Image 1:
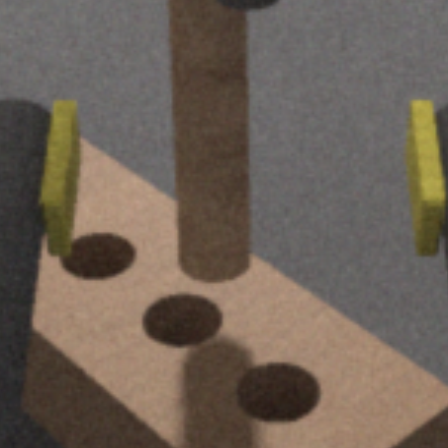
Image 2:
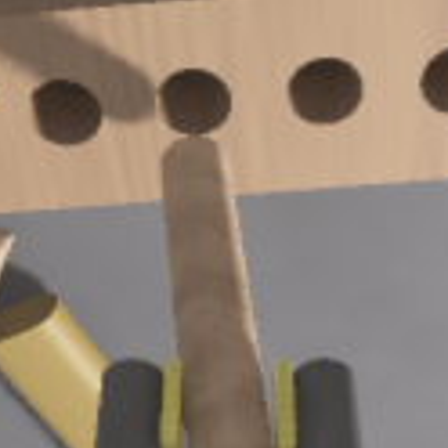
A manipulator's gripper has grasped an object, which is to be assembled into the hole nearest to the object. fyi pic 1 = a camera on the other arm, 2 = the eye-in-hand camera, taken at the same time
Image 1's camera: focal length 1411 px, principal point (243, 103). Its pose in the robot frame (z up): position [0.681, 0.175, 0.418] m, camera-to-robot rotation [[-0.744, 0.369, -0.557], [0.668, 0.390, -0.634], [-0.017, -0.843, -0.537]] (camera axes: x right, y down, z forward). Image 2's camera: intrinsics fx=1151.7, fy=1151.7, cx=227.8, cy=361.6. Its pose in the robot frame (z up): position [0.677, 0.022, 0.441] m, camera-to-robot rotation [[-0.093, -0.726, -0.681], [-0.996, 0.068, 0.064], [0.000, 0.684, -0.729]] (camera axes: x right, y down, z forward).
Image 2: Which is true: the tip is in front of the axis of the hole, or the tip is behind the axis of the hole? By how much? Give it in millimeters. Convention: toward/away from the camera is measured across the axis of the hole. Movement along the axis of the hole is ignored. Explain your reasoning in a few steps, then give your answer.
Image 2: tip at (193, 161), hole at (194, 102)
Image 1: tip at (214, 265), hole at (182, 319)
Let g be the gap along the axis, d the offset away from image 2's camera, and s the offset to the right in image 2
s ≈ 0.3 mm
In image 2 it looks 9.8 mm out along the axis: 0.51 g + 0.86 d = 9.8
In image 1 it looks 8.3 mm out along the axis: 0.75 g + 0.32 d + 0.57 s = 8.3
Solving: g = 8.0 mm, d = 6.7 mm
=> Behind, 6.7 mm
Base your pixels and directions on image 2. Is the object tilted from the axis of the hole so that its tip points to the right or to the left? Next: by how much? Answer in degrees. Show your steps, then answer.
Tip at (193, 161)
50 mm back along its center line: (221, 378)
If it were straight, that would be at (185, 360)
The difference has a component of 36.6 px to the right
At about 7.1 px/mm, that's 36.6 / 7.1 = 5.2 mm
Its tail end leans asin(5.2 / 50) = 6° that way, so its tip points to the left
=> Left, 6°
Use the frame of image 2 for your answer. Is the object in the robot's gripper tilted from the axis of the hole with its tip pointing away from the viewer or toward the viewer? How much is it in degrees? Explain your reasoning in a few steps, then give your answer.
If it were straight, the object would be seen about 33° from end-on
It's seen about 38° from end-on
Its tail end leans 38 - 33 = 5° away from the viewer, so its tip points toward the viewer
=> Toward, 5°
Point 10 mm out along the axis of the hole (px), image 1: (179, 271)
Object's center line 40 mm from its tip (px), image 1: (208, 38)
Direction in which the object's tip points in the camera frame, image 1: [0.01, 0.90, 0.43]
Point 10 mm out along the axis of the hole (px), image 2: (192, 134)
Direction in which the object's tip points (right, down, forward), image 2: [-0.10, -0.73, 0.67]
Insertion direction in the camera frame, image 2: [0.00, -0.68, 0.73]
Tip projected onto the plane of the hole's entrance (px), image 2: (194, 136)
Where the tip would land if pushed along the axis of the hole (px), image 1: (216, 303)
